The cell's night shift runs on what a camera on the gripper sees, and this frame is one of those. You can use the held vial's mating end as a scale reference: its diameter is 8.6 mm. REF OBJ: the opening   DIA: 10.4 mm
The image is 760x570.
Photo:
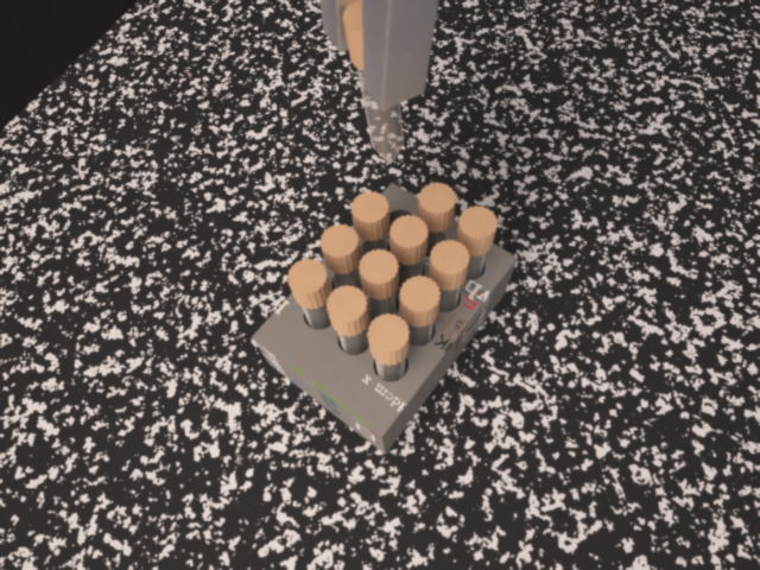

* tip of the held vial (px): [390, 159]
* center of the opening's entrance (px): [399, 222]
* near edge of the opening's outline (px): [400, 236]
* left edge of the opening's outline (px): [384, 223]
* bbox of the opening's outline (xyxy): [384, 209, 415, 236]
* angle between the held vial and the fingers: 8 degrees
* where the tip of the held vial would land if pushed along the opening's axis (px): [393, 228]
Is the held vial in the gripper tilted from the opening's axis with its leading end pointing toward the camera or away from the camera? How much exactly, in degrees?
toward, 1 degree
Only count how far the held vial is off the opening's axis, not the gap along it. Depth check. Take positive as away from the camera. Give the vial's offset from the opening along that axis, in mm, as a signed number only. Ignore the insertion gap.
-2.1
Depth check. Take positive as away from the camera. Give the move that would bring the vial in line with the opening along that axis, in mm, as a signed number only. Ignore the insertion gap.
+2.1
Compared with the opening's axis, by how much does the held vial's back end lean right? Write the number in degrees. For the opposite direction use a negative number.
-4
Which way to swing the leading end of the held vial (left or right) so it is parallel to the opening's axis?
left
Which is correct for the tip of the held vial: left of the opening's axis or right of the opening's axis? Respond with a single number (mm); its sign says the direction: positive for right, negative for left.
-2.2
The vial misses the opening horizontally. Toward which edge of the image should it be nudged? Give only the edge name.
right
